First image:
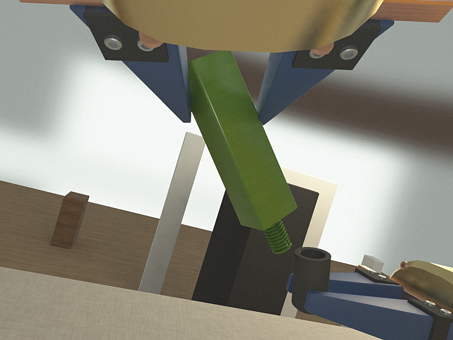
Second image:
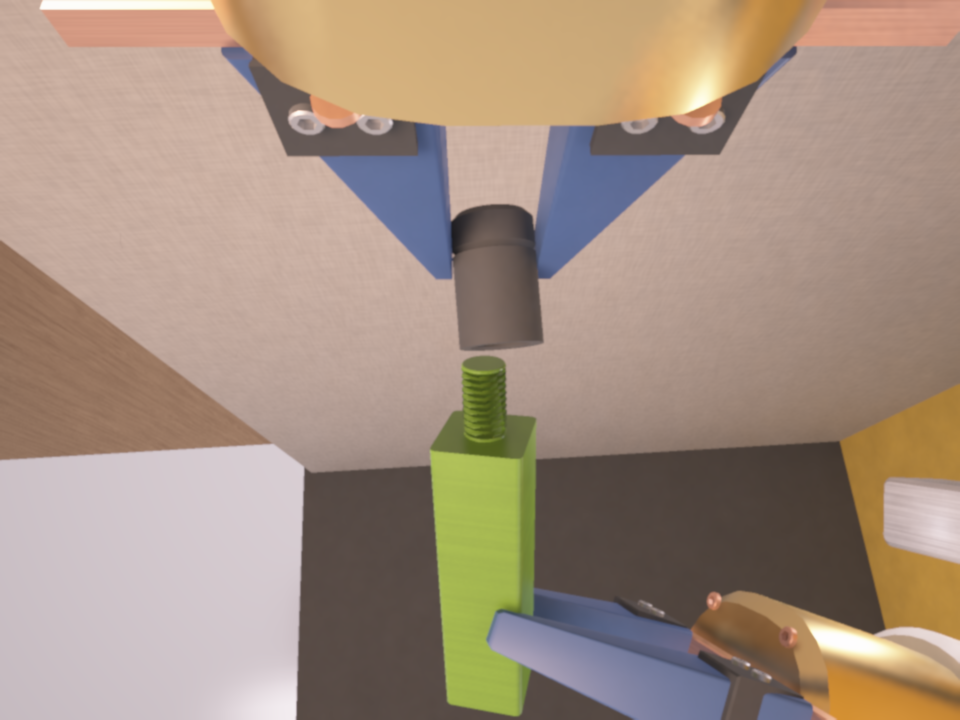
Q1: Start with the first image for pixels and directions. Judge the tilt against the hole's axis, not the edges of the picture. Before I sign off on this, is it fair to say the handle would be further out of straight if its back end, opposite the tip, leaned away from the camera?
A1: No
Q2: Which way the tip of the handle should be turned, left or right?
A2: It should be turned to the left.
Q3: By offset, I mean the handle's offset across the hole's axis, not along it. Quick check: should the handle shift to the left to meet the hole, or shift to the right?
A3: It should shift to the right.
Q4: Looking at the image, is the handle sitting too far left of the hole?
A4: Yes
